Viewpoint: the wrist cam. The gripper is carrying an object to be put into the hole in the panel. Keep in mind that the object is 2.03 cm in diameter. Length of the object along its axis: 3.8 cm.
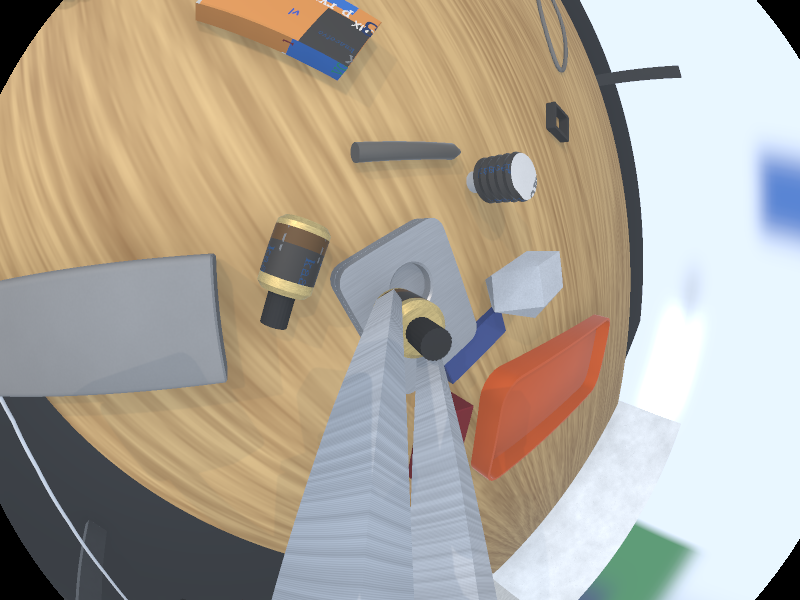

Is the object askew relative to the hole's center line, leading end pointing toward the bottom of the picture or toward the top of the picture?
Up

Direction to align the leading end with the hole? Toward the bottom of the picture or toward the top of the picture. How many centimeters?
Up, 1.2 cm

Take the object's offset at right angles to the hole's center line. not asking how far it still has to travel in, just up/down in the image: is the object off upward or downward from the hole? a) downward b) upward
a

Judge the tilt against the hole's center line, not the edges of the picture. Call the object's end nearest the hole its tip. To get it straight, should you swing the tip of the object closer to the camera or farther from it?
closer

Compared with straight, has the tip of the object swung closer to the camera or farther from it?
farther

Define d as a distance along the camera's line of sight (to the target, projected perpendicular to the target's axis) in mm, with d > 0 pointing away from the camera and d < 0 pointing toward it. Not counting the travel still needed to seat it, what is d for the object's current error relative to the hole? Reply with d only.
-7

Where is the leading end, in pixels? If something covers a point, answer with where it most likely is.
(395, 311)

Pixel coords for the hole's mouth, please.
(412, 288)

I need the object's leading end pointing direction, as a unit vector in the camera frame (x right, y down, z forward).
[-0.36, -0.21, 0.91]

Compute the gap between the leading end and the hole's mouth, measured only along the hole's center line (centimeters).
0.4 cm

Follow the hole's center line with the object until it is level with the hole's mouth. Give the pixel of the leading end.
(389, 309)

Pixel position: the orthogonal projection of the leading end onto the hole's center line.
(418, 289)
